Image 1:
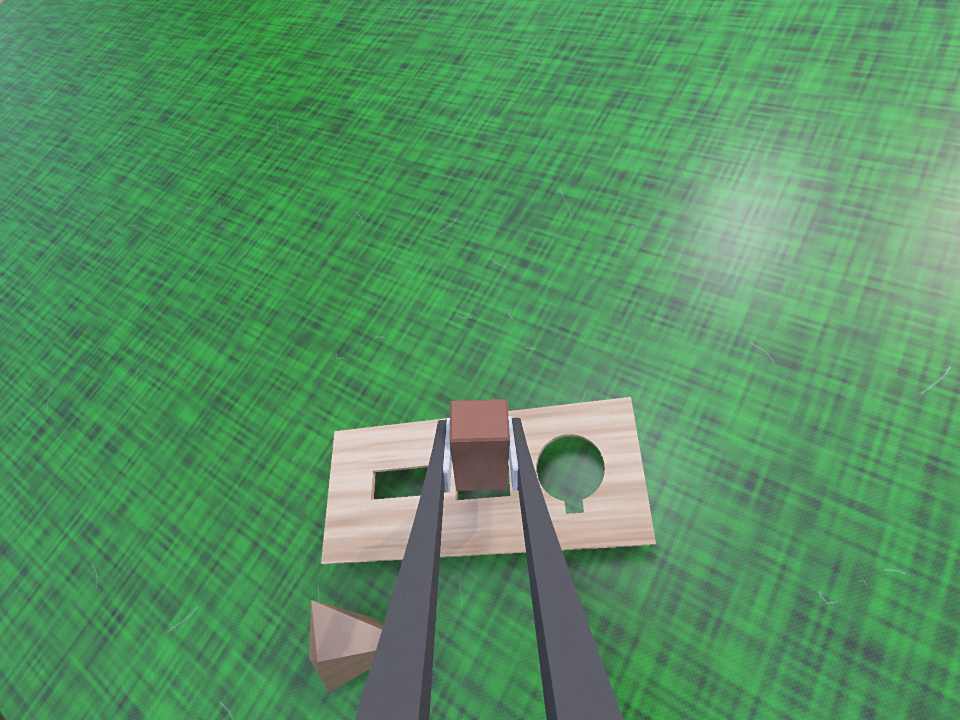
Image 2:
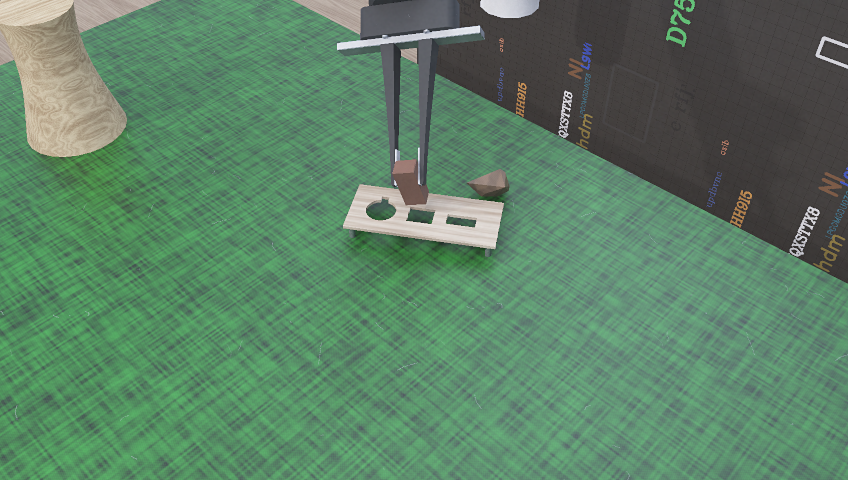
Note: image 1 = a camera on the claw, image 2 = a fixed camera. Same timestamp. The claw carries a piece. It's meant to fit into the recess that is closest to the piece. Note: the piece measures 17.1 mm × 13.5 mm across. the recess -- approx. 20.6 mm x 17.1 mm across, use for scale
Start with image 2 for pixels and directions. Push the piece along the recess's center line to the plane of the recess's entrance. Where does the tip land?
(417, 212)
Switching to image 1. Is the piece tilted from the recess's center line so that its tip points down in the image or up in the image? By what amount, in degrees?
9° down
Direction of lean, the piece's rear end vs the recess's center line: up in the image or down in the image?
Up
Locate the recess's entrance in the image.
(482, 475)
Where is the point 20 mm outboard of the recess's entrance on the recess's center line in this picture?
(467, 460)
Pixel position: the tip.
(480, 472)
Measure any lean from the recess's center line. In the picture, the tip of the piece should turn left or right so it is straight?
right
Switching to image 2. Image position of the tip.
(417, 198)
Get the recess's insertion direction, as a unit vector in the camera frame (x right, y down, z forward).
[0.00, 0.72, 0.69]
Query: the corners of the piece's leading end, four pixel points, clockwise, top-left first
(409, 193), (428, 192), (425, 204), (406, 205)
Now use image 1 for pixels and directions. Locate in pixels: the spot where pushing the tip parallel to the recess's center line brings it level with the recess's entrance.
(490, 481)
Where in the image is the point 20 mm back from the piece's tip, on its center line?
(479, 446)
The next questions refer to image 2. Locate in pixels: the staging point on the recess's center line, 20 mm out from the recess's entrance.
(420, 196)
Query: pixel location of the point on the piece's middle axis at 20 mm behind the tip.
(410, 181)
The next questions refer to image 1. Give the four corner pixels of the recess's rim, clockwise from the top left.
(455, 455), (507, 450), (510, 496), (455, 500)
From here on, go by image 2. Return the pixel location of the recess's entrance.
(420, 215)
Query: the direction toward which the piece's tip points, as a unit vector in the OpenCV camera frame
[0.26, 0.62, 0.74]
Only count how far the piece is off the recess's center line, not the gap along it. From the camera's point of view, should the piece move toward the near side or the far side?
Toward the near side.
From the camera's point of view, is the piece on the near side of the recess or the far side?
The far side.
